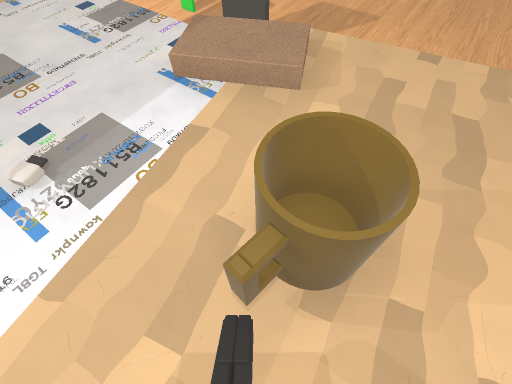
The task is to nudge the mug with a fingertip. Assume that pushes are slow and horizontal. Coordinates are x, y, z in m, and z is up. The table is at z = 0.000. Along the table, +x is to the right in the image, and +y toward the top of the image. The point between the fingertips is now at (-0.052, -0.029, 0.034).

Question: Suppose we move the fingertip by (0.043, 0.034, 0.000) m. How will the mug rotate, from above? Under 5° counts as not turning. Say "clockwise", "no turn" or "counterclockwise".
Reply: counterclockwise

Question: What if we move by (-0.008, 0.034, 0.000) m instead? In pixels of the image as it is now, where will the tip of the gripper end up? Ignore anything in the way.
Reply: (224, 258)

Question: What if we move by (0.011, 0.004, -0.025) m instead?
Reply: (262, 327)

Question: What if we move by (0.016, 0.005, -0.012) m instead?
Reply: (272, 320)
